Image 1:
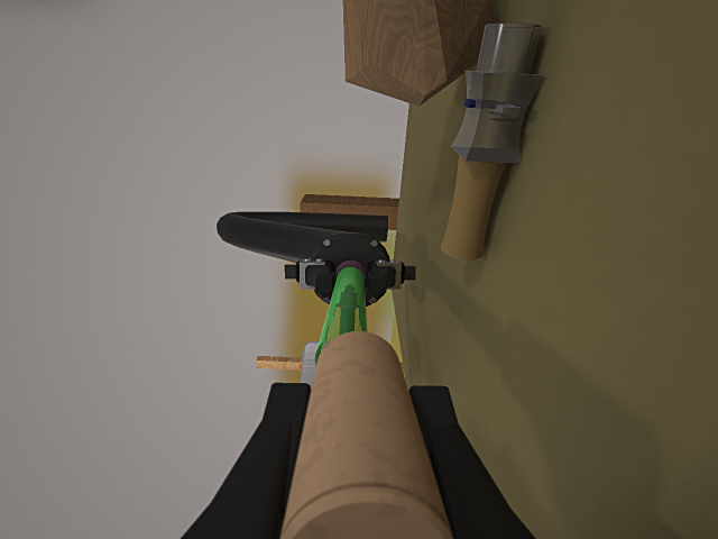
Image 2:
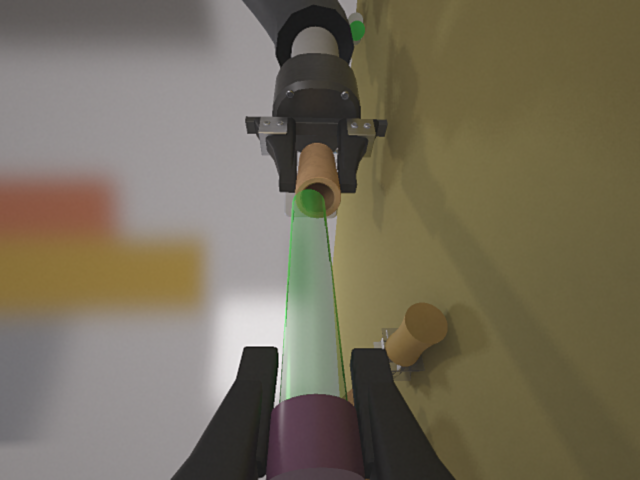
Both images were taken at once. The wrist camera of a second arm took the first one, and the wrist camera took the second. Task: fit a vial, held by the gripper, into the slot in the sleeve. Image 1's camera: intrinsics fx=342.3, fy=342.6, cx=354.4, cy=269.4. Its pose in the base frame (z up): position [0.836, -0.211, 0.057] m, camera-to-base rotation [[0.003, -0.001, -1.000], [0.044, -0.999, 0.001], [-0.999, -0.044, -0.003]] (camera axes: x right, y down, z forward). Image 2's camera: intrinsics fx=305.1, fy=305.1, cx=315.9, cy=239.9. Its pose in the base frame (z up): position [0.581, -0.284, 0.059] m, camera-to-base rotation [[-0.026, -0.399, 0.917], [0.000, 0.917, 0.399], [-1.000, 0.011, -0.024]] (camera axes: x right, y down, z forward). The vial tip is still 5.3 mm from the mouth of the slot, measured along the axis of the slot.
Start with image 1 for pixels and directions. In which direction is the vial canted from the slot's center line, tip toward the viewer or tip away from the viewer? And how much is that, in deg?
Away, 0.5°
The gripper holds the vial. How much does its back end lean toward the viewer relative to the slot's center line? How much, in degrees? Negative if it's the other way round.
0.5
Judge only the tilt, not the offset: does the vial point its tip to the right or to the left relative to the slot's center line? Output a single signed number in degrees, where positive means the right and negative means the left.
-1.4
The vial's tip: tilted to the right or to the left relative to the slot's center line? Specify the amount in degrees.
Left, 1.4°
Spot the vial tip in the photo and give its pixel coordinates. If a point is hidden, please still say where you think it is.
[341, 361]
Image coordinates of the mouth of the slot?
[358, 370]
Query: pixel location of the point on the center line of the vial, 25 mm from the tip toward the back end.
[345, 330]
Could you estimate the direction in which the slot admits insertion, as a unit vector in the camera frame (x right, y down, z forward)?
[0.01, 0.20, -0.98]
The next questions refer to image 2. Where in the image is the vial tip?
[308, 203]
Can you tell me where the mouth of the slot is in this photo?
[318, 198]
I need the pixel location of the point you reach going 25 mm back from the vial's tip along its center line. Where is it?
[309, 230]
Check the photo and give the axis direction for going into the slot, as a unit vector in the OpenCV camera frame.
[-0.01, -0.57, 0.82]
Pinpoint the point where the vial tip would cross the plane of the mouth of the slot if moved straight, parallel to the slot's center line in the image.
[308, 198]
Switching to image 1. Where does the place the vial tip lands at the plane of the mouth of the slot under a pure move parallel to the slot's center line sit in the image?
[341, 369]
